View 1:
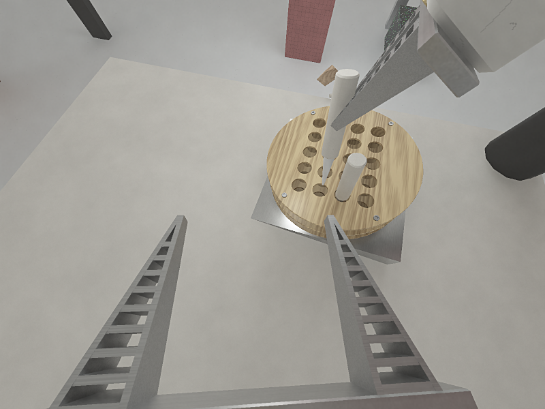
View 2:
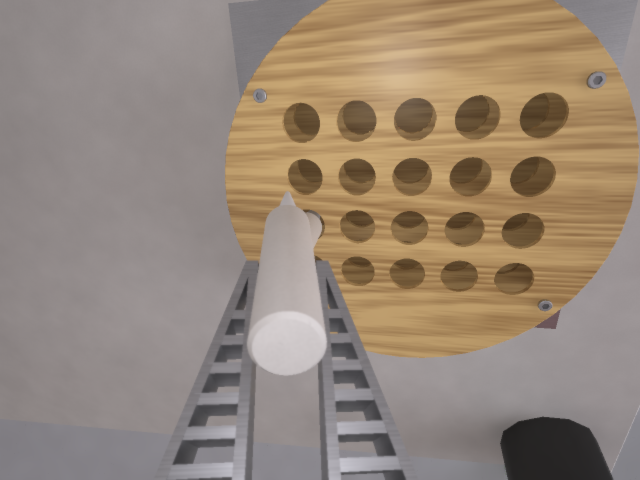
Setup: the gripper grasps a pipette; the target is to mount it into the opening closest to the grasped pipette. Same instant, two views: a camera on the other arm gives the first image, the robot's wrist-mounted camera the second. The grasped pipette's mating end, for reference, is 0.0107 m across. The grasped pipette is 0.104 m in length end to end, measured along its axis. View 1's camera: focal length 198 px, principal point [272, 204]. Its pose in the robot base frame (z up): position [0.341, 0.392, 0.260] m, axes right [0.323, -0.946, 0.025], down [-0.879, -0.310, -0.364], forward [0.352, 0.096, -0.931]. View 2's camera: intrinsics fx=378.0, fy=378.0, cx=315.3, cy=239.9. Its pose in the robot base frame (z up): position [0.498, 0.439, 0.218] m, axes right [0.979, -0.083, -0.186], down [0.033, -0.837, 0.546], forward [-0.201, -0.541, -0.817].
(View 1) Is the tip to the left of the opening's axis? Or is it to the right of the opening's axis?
Right
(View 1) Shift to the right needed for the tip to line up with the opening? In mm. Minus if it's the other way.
-2.0
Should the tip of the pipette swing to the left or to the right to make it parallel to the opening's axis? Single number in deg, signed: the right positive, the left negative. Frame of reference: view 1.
+0.5
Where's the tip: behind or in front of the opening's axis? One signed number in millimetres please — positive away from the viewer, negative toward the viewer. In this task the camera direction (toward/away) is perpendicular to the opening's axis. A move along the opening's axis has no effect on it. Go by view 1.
-3.5
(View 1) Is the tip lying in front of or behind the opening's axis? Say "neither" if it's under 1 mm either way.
In front
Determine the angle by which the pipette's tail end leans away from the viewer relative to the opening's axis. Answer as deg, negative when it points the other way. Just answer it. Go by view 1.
+15.2
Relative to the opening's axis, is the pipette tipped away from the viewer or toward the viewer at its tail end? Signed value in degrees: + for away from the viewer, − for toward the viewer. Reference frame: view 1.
+15.2
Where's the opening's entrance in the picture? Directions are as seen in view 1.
[320, 189]
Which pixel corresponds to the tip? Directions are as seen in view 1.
[323, 184]
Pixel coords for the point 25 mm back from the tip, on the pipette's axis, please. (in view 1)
[327, 166]
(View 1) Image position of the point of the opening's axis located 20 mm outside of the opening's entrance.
[321, 180]
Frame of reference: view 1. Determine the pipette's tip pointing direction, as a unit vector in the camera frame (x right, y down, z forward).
[0.04, 0.63, 0.78]
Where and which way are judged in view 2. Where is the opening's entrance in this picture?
[304, 177]
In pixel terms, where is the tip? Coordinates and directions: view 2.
[287, 193]
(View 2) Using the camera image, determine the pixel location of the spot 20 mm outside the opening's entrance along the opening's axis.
[294, 189]
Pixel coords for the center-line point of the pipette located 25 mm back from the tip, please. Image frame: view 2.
[287, 212]
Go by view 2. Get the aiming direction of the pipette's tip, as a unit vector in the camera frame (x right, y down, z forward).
[-0.07, -0.40, 0.92]
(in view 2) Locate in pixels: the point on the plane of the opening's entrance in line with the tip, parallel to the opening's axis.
[298, 181]
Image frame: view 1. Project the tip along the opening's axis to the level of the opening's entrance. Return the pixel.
[321, 192]
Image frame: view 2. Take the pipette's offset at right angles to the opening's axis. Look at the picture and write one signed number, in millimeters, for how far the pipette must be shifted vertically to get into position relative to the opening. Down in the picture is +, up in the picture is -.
-2.4 mm
